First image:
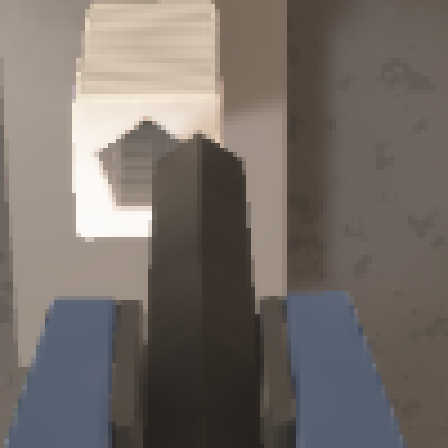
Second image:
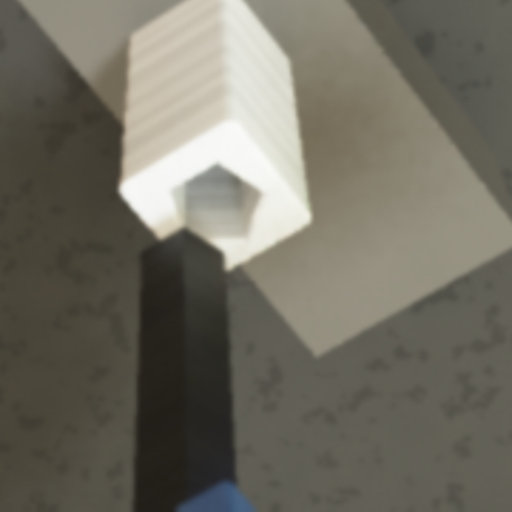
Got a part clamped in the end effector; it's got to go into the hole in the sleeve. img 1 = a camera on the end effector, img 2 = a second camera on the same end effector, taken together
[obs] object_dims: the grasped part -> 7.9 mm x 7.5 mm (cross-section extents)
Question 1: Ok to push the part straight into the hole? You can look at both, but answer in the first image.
Not yet. Move the part 4.6 mm left and 1.2 mm away from the camera. Then push it straight in.
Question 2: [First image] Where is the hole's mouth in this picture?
[148, 169]
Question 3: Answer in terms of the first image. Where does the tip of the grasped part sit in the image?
[199, 175]
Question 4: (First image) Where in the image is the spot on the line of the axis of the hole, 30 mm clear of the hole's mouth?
[141, 328]
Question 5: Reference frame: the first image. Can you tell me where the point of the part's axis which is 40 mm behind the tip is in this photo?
[203, 411]
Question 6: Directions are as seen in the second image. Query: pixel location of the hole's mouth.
[215, 206]
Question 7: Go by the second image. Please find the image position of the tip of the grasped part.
[183, 262]
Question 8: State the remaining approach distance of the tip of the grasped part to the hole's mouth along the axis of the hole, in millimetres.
3.8 mm
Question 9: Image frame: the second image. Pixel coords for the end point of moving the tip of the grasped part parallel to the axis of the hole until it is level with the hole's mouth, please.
[183, 236]
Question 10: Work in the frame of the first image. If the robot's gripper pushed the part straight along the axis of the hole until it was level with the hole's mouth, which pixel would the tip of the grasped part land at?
[199, 158]
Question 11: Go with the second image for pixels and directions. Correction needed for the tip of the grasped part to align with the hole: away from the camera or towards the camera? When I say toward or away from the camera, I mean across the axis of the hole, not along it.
towards
